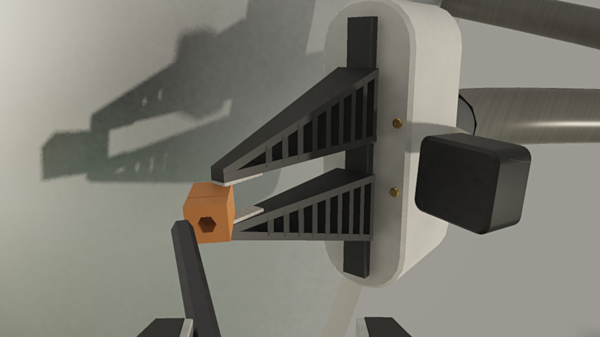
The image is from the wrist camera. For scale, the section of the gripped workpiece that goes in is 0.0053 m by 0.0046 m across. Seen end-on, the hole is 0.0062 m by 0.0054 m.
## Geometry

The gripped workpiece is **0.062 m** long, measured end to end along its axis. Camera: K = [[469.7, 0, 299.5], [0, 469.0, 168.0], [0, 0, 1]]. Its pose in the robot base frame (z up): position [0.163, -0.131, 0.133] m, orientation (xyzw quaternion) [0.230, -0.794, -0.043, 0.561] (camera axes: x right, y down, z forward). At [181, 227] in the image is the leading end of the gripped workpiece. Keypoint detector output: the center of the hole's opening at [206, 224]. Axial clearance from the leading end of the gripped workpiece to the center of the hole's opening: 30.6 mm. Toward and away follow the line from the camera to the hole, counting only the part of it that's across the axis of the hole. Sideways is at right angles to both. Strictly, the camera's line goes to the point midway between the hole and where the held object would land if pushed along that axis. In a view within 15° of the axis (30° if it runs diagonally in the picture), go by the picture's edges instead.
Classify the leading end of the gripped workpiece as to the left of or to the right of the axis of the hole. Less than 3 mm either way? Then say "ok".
left
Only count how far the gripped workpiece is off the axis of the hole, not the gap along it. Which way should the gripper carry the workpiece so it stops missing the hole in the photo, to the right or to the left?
It should carry it to the right.
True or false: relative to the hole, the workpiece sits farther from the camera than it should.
False
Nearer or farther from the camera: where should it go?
farther
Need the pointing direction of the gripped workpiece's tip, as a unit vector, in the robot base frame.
[-0.56, -0.39, -0.73]
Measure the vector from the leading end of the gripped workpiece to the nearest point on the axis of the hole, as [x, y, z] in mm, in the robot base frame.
[-8.0, 9.8, 3.8]
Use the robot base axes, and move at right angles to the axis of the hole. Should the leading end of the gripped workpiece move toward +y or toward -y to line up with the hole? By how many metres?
0.0098 m +y
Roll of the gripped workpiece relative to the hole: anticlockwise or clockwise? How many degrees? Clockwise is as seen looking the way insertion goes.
4° clockwise
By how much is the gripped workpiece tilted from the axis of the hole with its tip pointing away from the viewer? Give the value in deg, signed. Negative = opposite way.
-2
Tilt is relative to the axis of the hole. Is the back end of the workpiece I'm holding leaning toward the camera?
No.
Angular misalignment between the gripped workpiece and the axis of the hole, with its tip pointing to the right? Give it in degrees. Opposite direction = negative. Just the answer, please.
-17
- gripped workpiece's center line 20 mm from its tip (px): [192, 277]
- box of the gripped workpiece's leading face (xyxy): [171, 218, 192, 236]
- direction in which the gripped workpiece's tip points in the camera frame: [-0.32, -0.41, 0.85]
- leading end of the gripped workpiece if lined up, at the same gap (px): [191, 275]
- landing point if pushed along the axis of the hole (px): [199, 185]
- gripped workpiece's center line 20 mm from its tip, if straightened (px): [164, 269]
